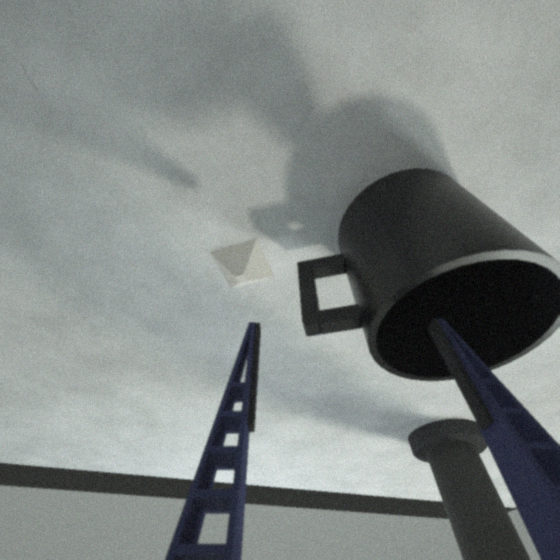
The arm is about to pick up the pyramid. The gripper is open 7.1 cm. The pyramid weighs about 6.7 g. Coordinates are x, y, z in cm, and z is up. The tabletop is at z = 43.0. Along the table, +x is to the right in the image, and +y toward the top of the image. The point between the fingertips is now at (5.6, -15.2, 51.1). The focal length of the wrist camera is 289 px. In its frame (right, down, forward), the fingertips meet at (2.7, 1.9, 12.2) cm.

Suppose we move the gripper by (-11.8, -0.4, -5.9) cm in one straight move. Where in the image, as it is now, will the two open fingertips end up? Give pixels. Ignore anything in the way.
(64, 256) and (184, 254)

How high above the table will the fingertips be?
2.2 cm

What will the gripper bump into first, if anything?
The mug

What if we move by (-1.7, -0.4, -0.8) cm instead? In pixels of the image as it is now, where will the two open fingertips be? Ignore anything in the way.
(225, 319) and (382, 316)

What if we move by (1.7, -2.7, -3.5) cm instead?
(294, 312) and (419, 310)

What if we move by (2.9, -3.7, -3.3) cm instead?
(315, 326) and (435, 324)

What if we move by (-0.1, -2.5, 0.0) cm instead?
(260, 361) and (409, 359)

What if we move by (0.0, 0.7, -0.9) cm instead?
(261, 299) and (426, 296)

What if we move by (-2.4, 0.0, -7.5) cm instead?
(228, 235) and (342, 233)

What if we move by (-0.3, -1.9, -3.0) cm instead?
(259, 309) and (389, 307)
